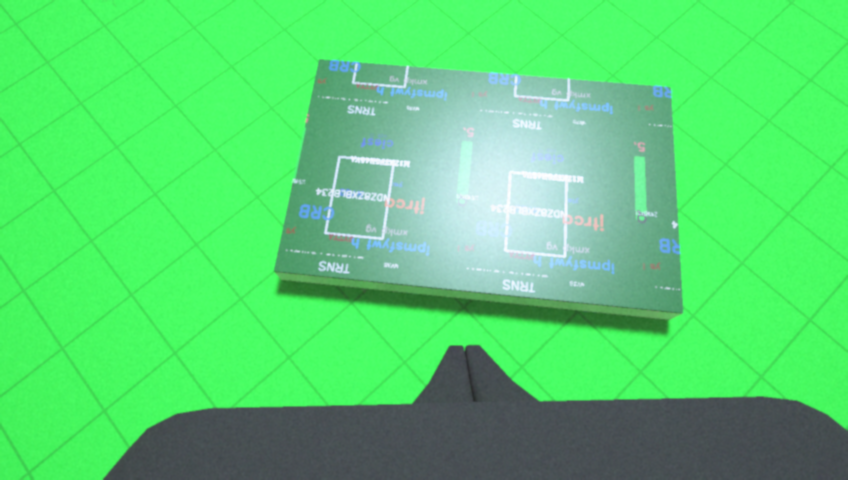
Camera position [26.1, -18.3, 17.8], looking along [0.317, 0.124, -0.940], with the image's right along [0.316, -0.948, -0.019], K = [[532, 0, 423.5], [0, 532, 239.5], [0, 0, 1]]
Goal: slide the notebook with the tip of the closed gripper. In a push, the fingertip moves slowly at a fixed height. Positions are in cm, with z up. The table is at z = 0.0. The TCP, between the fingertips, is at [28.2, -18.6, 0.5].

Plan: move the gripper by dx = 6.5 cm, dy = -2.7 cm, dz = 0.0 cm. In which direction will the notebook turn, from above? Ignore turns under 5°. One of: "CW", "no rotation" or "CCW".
CCW

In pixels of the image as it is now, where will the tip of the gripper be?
[591, 213]

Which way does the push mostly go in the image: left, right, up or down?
up

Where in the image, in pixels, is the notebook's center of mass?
[482, 180]
